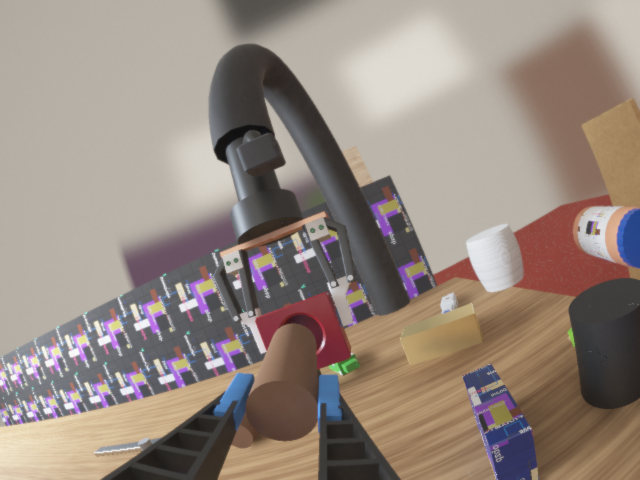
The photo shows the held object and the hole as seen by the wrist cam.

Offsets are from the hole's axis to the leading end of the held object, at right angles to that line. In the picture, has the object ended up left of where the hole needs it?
No
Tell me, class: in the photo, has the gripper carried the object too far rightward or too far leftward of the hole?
It has carried it too far rightward.
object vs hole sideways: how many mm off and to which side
2 mm, right
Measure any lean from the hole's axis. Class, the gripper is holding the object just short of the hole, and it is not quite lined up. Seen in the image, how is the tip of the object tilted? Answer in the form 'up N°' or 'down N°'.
up 7°
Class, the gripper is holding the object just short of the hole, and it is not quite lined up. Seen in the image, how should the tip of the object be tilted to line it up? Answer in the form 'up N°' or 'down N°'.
down 7°
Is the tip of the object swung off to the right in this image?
No.
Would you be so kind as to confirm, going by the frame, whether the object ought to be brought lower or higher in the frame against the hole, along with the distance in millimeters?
Lower, 2 mm
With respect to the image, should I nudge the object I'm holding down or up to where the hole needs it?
down
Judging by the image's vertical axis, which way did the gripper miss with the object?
Up
